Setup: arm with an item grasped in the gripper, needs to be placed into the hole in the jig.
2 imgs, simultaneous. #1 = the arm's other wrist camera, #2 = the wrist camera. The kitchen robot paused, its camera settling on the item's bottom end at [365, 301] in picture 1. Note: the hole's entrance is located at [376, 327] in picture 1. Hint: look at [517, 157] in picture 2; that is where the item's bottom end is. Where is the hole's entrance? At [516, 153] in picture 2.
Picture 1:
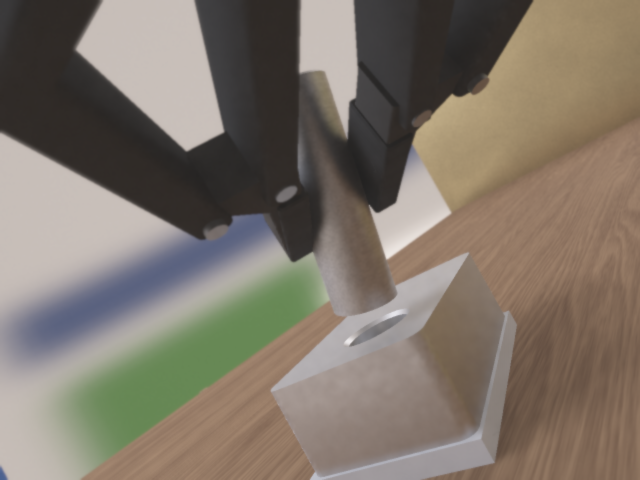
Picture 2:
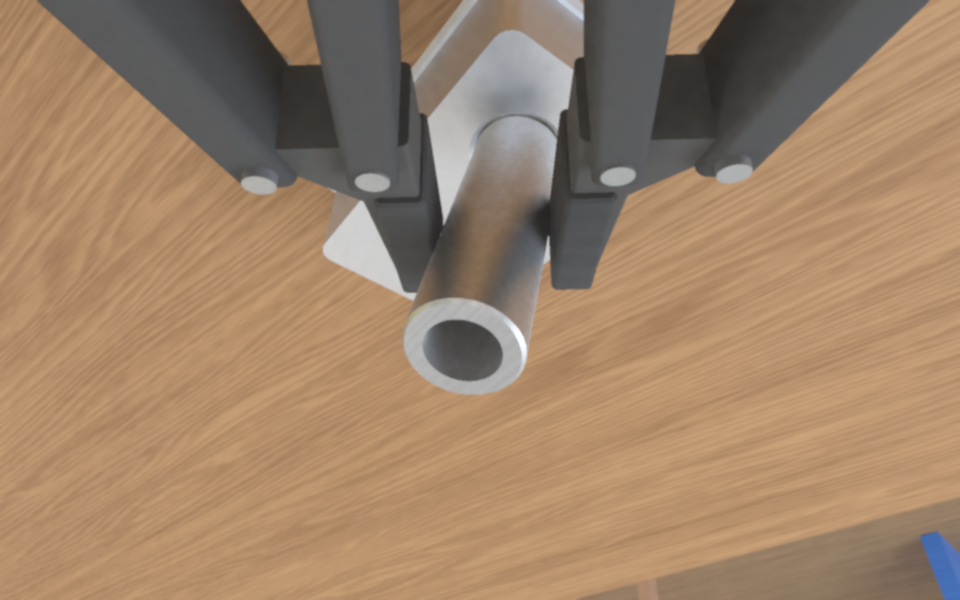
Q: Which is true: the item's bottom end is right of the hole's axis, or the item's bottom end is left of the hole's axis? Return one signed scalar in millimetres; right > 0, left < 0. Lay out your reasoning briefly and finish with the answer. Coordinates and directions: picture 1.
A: Tip at [365, 301], hole at [376, 327]
Gap along the axis ≈ 8.8 mm
Pushed straight in, it lands at [380, 328]
Its miss has a component of 3.1 px right
Scale that way ≈ 3.47 px/mm
Offset = 3.1 / 3.47 = 0.9 mm
Answer: +0.9
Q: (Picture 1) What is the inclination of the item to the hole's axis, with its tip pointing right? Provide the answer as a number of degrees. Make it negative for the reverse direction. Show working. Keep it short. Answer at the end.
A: Tip at [365, 301]
50 mm back along its center line: [307, 130]
If it were straight, that would be at [279, 148]
The difference has a component of 31.7 px right
At about 3.62 px/mm, that's 31.7 / 3.62 = 8.8 mm
Its rear end leans asin(8.8 / 50) = 10° that way, so its tip points left
Answer: -10
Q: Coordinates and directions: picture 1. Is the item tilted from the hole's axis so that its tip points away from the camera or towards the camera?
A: Away
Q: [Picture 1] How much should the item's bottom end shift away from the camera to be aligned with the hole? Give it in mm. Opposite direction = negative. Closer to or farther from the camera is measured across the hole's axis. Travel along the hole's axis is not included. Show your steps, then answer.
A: Picture 1: tip at [365, 301], hole at [376, 327]
Picture 2: tip at [517, 157], hole at [516, 153]
Let g be the gap along the axis, d the offset away from picture 1's camera, and s the offset to the right in picture 1
s ≈ 0.9 mm
In picture 1 it looks 7.6 mm out along the axis: 0.98 g + 0.19 d = 7.6
In picture 2 it looks 1.0 mm out along the axis: 0.6 g + 0.78 d - 0.17 s = 1.0
Solving: g = 8.8 mm, d = -5.3 mm
Answer: +5.3
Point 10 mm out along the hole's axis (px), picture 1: [359, 297]
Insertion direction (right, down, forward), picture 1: [0.49, 0.87, -0.02]
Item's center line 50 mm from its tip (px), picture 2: [477, 297]
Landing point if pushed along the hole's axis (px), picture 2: [517, 133]
